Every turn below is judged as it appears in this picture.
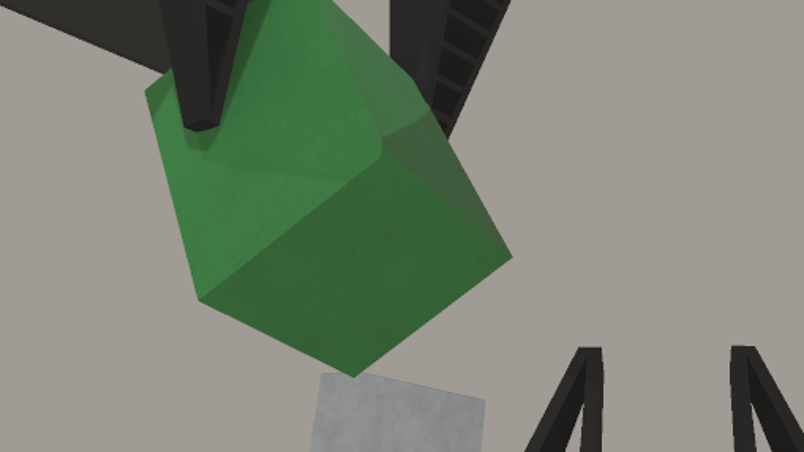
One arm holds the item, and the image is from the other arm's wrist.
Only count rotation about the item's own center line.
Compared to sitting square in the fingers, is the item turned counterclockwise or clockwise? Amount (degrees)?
15 degrees clockwise
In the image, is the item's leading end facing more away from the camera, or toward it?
toward
